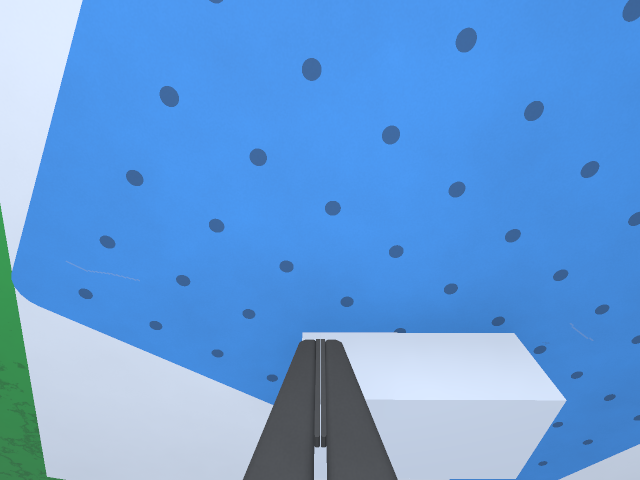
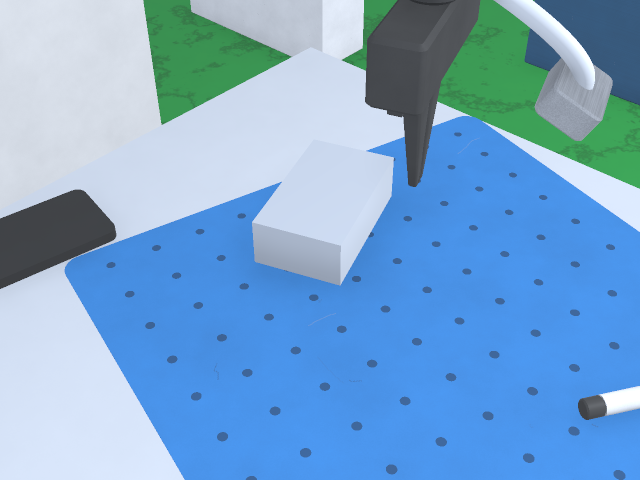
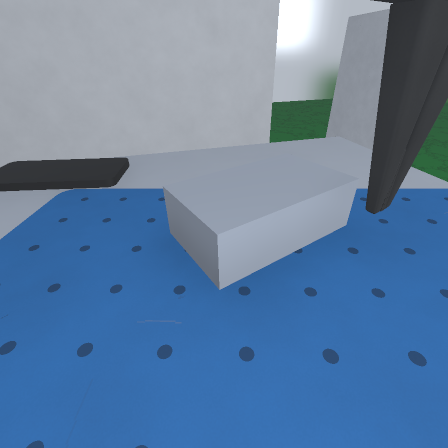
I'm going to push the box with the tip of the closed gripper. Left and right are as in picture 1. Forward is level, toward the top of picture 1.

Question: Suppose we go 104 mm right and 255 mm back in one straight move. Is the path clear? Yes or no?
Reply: No
